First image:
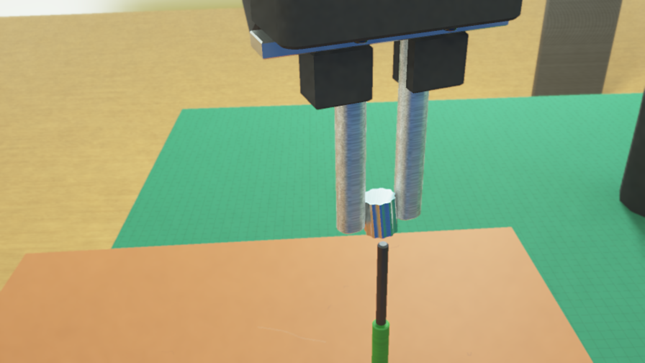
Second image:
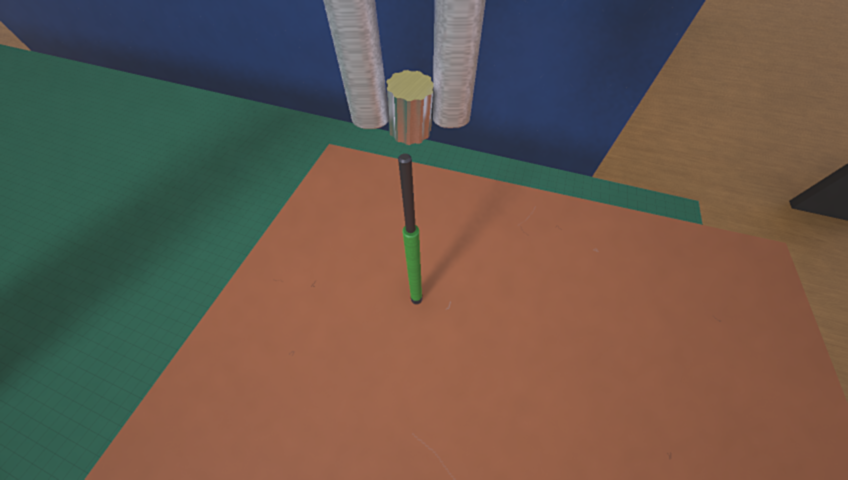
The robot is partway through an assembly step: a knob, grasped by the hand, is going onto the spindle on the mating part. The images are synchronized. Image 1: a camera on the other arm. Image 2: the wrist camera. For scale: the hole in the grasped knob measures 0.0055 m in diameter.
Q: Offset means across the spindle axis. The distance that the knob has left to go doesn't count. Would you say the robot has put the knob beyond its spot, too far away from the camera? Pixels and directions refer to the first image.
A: No
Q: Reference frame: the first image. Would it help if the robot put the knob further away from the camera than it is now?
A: Yes
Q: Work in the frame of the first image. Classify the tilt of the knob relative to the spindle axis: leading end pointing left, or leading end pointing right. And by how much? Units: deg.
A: Right, 5°
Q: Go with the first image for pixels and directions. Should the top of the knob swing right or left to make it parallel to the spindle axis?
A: Right
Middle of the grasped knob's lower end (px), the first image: (381, 229)
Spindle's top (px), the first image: (383, 243)
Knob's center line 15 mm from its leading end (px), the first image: (378, 200)
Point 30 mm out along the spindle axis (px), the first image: (384, 186)
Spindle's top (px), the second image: (404, 156)
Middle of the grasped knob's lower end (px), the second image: (409, 129)
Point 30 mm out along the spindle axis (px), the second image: (397, 76)
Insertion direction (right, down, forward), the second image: [0.02, 0.54, 0.84]
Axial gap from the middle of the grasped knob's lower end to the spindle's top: 9.9 mm
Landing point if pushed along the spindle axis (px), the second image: (411, 151)
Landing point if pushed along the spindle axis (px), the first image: (380, 247)
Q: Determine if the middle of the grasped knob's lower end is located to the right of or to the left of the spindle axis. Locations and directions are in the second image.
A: Right
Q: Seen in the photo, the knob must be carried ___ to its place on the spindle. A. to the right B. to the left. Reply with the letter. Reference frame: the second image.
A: B
